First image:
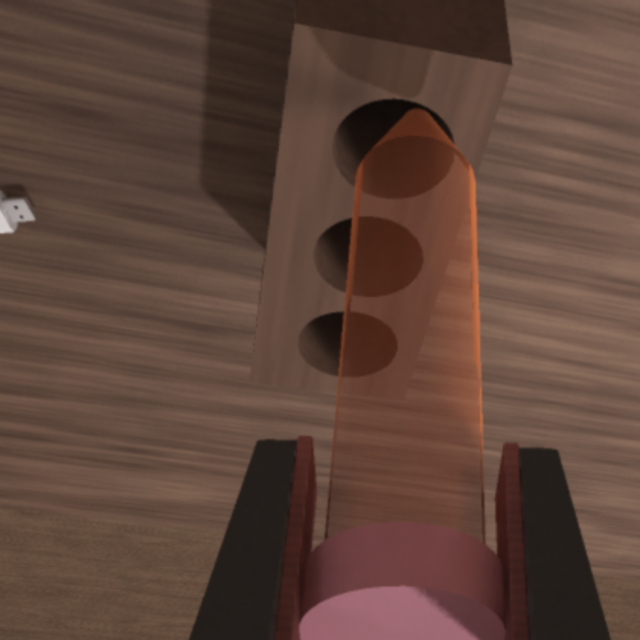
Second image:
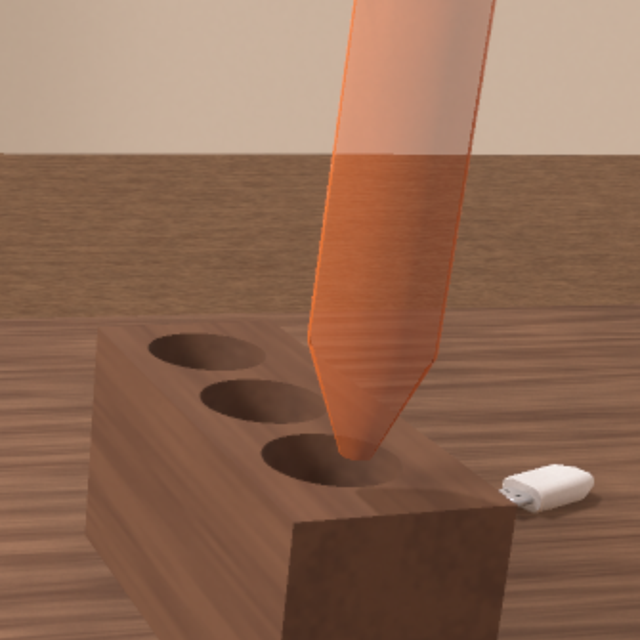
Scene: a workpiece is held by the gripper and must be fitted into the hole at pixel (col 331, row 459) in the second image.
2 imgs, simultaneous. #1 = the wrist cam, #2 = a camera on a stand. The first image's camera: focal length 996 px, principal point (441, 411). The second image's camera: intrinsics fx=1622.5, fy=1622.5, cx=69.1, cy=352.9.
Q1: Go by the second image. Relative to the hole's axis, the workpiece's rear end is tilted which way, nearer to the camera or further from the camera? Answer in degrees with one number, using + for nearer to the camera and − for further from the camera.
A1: -0.5
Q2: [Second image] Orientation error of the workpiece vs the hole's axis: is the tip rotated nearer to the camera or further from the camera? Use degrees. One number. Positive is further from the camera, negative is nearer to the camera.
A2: -0.5
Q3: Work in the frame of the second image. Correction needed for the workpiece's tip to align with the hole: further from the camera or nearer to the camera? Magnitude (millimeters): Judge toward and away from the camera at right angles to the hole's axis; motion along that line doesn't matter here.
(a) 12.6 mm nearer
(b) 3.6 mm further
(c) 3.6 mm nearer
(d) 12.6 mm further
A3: d
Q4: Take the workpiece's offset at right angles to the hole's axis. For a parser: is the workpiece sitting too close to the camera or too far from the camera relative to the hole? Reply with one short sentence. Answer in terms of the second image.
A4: It is too close to the camera.
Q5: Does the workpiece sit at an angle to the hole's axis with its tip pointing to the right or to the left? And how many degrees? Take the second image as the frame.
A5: Left, 1.8 degrees
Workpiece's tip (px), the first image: (417, 120)
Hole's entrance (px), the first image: (393, 151)
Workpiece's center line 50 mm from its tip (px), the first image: (412, 298)
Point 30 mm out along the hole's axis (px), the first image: (393, 248)
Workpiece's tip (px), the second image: (355, 454)
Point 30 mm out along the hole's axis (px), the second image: (348, 305)
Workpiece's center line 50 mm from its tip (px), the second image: (397, 178)
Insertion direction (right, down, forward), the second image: [-0.05, 0.95, 0.31]
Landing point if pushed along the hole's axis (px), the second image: (351, 487)
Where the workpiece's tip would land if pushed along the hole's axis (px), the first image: (416, 101)
